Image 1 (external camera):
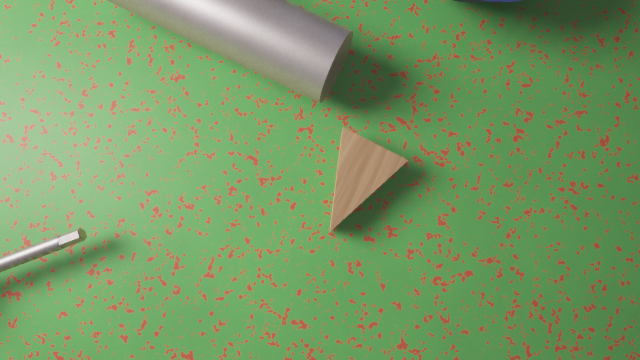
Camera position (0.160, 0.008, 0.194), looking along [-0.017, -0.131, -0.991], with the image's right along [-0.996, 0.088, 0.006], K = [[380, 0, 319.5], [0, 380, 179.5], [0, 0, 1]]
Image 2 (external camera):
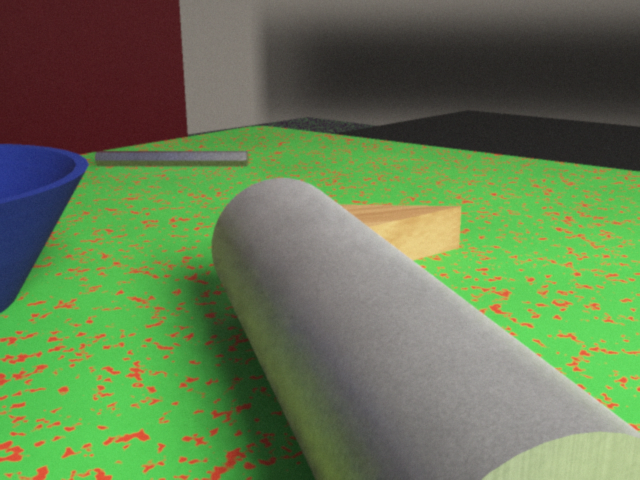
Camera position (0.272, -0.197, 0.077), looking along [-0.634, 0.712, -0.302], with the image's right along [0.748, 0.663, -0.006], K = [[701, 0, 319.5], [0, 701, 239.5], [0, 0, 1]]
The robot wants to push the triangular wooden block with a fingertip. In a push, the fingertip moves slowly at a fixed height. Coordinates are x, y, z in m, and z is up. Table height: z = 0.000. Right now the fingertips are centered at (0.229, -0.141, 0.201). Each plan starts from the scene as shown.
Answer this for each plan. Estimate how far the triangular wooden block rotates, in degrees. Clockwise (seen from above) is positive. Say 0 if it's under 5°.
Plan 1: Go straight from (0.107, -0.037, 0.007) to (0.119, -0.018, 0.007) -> 30
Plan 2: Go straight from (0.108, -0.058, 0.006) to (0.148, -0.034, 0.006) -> -41
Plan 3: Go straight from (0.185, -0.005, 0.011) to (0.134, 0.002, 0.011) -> -51
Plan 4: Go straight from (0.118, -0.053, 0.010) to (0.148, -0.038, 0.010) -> -32
